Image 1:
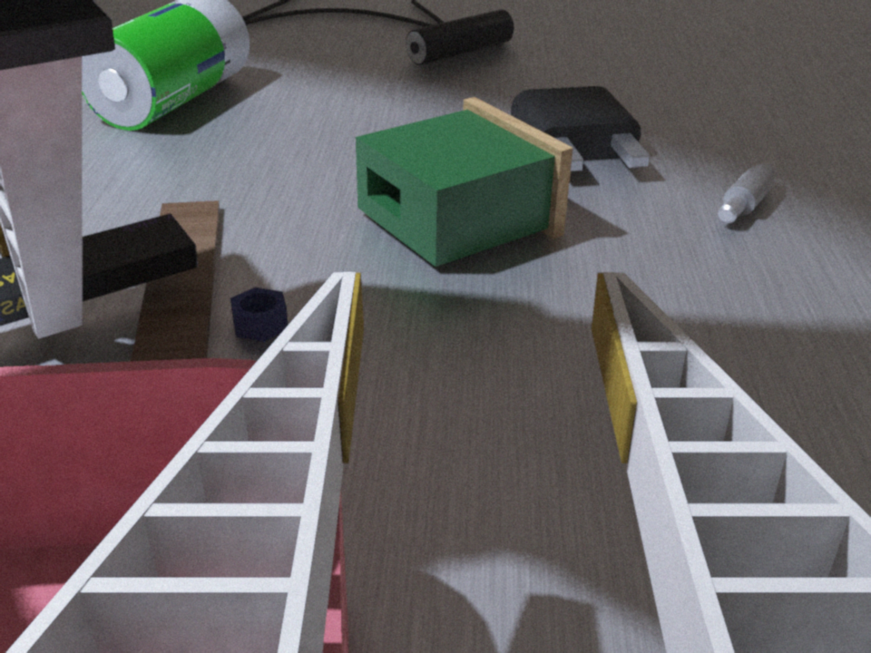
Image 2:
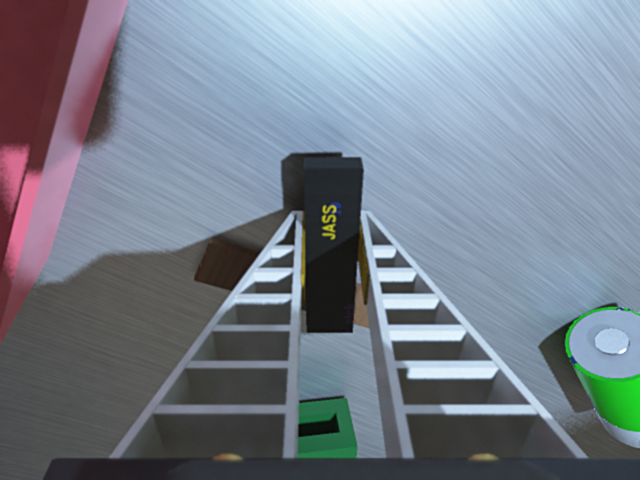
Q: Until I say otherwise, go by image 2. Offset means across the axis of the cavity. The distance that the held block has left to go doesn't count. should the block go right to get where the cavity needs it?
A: no
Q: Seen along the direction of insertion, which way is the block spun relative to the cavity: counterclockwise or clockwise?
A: It's spun clockwise.
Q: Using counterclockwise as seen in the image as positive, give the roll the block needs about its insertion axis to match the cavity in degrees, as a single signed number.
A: 7
